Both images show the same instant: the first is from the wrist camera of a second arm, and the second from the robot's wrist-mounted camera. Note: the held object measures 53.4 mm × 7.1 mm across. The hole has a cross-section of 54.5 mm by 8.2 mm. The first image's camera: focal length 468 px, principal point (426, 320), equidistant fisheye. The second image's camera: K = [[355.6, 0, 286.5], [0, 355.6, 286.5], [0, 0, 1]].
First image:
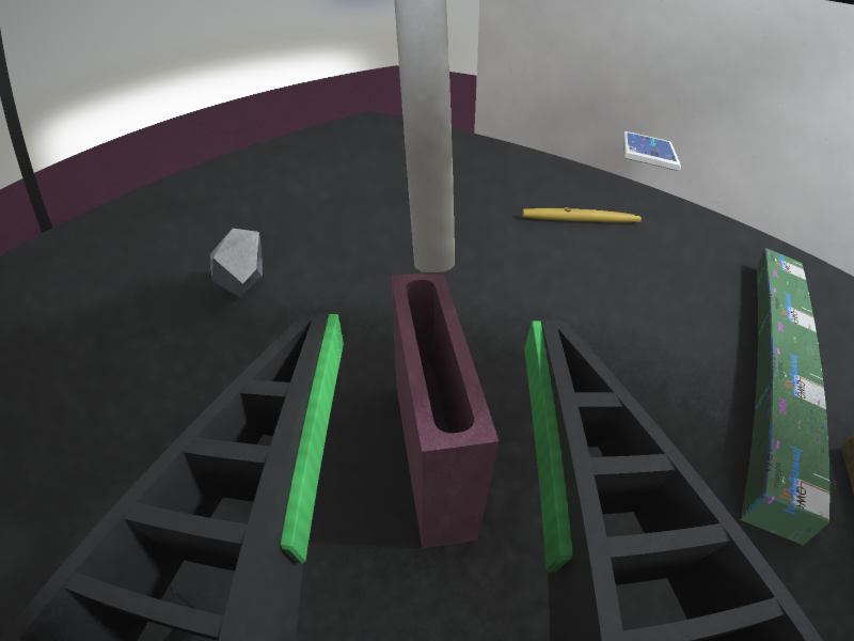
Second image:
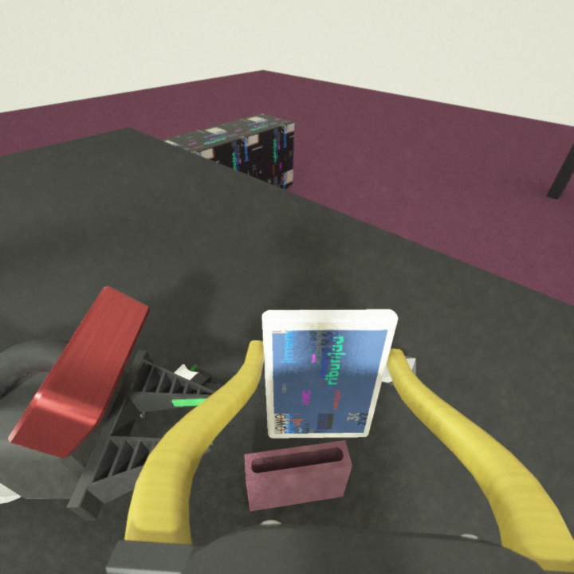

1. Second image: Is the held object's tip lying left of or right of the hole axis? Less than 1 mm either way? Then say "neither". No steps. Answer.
Right
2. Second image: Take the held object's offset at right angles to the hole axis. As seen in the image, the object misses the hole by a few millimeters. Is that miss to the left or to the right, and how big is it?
To the right, 9 mm
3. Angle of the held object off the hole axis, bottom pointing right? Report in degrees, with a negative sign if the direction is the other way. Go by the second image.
1.2
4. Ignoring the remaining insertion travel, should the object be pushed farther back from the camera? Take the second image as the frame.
No.
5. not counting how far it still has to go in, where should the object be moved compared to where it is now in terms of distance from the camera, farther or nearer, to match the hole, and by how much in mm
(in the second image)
nearer, 3 mm
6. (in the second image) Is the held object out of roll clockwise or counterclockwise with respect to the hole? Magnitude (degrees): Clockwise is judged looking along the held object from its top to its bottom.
Clockwise, 7.7°
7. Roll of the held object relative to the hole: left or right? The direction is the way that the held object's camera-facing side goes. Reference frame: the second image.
Left
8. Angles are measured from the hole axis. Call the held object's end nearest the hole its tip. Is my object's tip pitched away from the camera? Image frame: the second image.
No.
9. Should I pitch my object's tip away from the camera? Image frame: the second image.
Yes.
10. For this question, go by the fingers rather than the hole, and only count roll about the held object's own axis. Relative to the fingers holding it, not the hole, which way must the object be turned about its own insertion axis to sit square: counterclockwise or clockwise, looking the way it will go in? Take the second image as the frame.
Clockwise
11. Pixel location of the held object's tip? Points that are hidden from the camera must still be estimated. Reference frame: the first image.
(431, 209)
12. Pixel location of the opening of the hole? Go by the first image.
(434, 342)
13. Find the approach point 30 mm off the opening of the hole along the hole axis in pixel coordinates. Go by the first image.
(436, 230)
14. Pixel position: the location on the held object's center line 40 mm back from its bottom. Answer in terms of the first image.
(420, 24)
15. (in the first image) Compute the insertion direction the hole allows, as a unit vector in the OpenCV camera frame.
[-0.01, 0.78, 0.62]
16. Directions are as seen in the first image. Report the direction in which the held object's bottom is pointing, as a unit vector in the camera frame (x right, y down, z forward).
[0.05, 0.77, 0.63]
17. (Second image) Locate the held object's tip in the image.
(318, 432)
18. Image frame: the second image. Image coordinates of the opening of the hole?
(297, 459)
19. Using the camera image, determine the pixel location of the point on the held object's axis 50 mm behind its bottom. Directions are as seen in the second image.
(324, 370)
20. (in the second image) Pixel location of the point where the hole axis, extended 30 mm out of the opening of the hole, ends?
(299, 434)
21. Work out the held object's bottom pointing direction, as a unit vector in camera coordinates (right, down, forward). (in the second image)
[-0.01, 0.80, 0.60]
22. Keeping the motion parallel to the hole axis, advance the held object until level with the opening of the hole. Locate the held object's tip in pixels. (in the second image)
(314, 458)
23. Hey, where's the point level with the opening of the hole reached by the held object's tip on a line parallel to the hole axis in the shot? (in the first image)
(429, 317)
